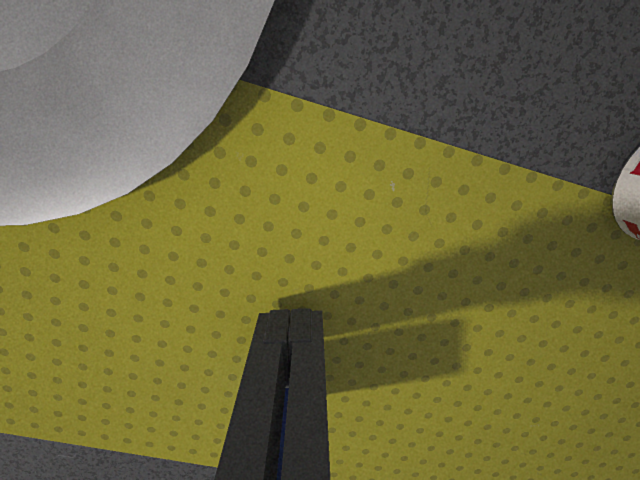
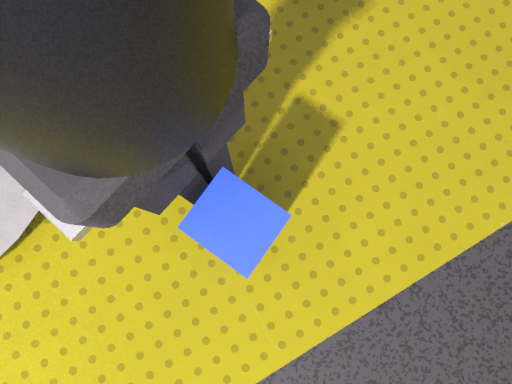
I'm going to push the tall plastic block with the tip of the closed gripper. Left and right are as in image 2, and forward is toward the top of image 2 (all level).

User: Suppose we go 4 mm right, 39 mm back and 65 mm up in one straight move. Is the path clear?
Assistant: No.
